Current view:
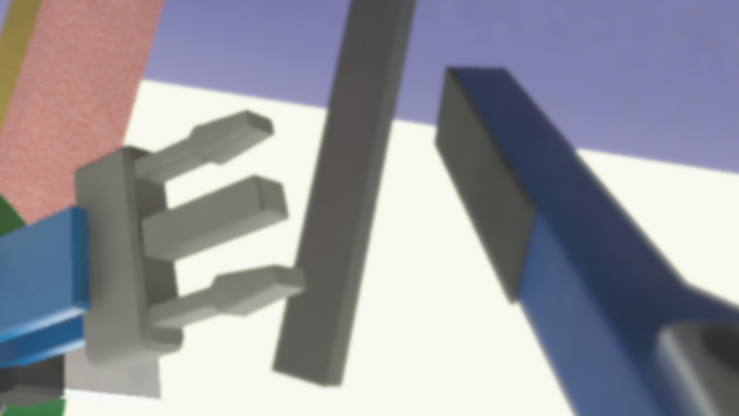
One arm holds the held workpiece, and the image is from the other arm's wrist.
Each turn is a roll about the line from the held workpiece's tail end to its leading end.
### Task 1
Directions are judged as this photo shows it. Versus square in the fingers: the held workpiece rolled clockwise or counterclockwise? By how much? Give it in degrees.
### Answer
4° counterclockwise
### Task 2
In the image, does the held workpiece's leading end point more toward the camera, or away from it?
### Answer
Toward
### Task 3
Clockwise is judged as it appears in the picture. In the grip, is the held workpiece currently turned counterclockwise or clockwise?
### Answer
Counterclockwise
